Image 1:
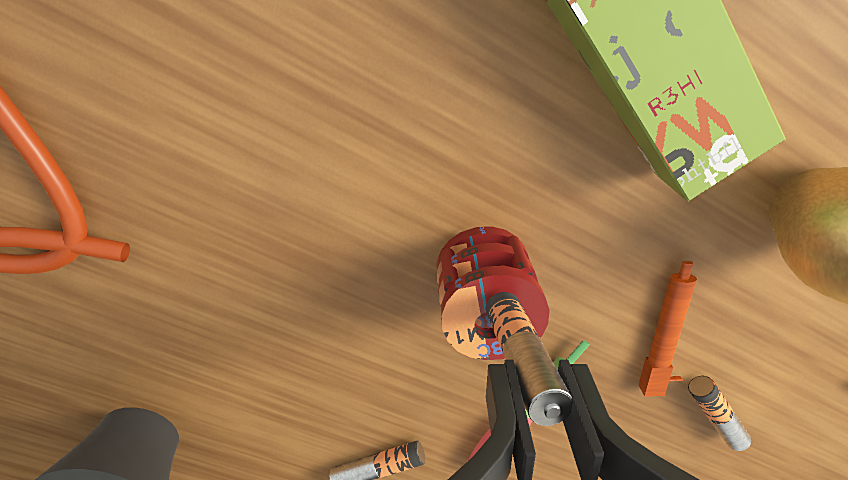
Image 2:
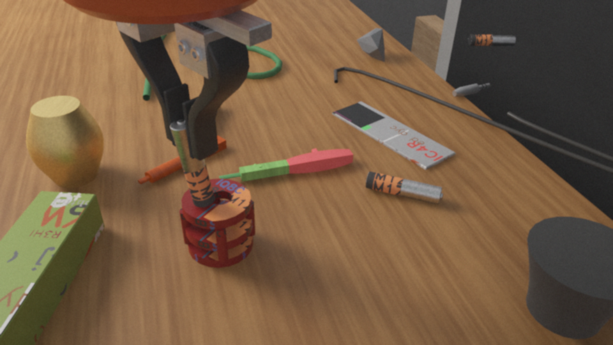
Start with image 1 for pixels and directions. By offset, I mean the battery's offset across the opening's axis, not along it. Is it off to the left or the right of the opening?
right

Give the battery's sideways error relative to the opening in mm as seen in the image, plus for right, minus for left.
+5 mm

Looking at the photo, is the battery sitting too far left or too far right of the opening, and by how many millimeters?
Too far right, 5 mm

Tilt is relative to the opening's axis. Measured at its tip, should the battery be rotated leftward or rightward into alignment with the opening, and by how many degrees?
Rightward, 6°

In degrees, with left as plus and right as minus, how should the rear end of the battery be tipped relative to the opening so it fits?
+6°

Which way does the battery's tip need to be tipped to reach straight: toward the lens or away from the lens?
Toward the lens, by 4°.

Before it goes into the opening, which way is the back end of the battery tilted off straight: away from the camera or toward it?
The back end is tilted 4° toward the camera.

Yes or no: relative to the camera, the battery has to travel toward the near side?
No
